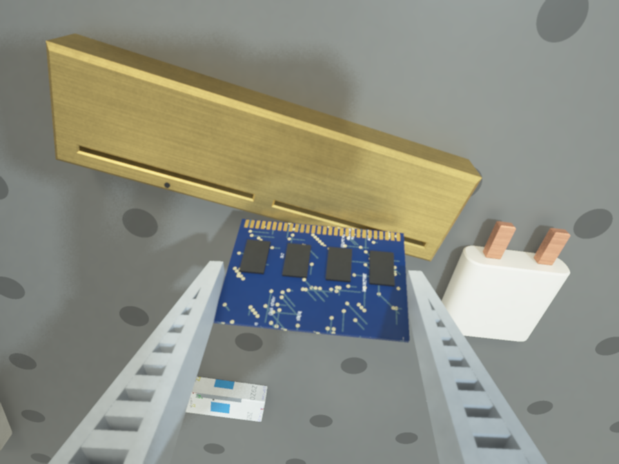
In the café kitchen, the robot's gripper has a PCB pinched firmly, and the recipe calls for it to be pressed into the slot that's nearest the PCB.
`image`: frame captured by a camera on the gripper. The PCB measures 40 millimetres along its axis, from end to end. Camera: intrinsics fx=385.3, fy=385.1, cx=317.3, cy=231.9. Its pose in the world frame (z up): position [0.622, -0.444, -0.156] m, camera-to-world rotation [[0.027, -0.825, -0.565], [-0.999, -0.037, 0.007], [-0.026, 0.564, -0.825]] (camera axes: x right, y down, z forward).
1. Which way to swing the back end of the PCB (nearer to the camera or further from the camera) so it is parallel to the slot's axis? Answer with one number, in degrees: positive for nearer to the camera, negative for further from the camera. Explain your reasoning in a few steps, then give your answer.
If it were straight, the PCB would be seen about 34° from end-on
It's seen about 50° from end-on
Its back end leans 50 - 34 = 16° further from the camera, so its leading end points nearer to the camera
Answer: 16
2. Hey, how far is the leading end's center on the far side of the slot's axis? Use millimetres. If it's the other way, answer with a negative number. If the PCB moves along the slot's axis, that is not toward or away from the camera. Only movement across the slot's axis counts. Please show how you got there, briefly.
Leading end at x=322, y=226, slot at x=352, y=225
Gap along the axis ≈ 2.0 mm
Pushed straight in, it lands at x=322, y=223
Its miss has a component of 2.4 px nearer to the camera
Scale that way ≈ 2.3 px/mm
Offset = 2.4 / 2.3 = 1.0 mm
Answer: -1.0
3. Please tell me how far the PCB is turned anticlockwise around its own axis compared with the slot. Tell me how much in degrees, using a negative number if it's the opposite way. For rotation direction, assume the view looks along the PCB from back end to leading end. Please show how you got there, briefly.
Across its leading end, its midline runs from x=244, y=220 to x=400, y=233
Matched to the slot, that would run from x=244, y=206 to x=394, y=245
So it's rolled about 15° anticlockwise
Answer: 15
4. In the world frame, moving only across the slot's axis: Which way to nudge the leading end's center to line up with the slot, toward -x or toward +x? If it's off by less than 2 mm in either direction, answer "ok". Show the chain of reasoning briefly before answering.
Move to the right ≈ 10.9 mm, along [0.08, -1.00, 0.00]
Move further from the camera ≈ 1.0 mm, along [-1.00, -0.08, 0.00]
x: 10.9 × 0.08 + 1.0 × -1.0 = -0.1 mm
Answer: ok
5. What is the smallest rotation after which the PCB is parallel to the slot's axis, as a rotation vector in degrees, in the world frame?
[4, 17, 0]
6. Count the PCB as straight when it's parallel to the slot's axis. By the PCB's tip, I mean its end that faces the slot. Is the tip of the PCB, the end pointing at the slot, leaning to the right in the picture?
Yes
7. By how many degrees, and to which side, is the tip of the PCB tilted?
5° to the right
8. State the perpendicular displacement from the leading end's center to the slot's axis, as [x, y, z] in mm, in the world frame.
[-0.2, -10.9, 0.0]
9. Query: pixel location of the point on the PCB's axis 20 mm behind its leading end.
x=316, y=273
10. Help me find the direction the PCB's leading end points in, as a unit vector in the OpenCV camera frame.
[0.10, -0.77, 0.63]
